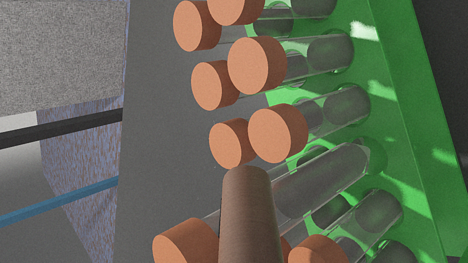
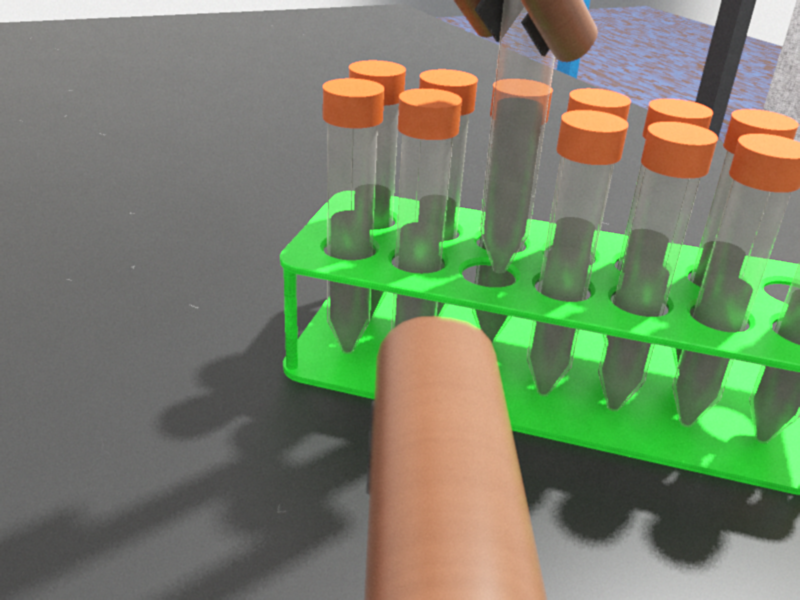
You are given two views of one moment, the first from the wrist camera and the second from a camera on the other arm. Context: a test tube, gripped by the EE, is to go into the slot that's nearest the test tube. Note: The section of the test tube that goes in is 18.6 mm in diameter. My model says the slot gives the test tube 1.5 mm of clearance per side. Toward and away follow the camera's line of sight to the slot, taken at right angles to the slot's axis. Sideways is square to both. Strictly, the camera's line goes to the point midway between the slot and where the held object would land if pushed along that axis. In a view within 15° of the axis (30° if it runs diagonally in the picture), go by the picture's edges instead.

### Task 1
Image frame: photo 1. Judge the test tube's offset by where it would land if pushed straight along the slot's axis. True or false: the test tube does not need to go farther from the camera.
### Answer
False

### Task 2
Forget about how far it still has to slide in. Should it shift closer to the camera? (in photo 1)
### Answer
No

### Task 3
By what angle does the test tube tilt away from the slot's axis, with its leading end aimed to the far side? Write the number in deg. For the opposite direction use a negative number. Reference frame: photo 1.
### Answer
-1
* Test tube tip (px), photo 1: [366, 150]
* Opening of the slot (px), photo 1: [364, 157]
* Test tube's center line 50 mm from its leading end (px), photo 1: [310, 185]
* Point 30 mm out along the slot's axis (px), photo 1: [335, 176]
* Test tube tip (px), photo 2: [499, 270]
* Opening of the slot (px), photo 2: [489, 271]
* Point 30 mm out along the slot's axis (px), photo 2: [498, 201]
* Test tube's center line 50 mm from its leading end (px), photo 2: [515, 146]
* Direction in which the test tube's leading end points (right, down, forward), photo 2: [-0.04, 0.86, 0.51]
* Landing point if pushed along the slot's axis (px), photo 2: [498, 278]
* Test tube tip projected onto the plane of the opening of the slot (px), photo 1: [368, 148]
